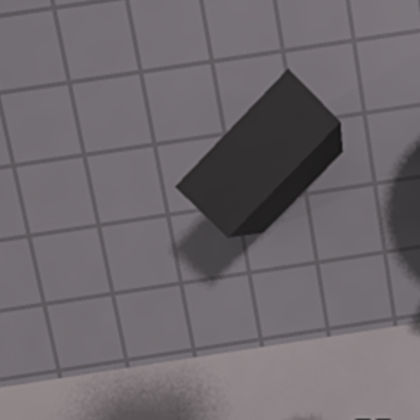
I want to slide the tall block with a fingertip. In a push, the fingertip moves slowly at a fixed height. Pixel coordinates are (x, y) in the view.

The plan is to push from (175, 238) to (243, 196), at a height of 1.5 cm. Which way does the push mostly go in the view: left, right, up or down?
right

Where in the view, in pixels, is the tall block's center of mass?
(273, 166)

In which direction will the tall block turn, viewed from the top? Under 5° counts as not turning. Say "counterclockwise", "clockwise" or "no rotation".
no rotation
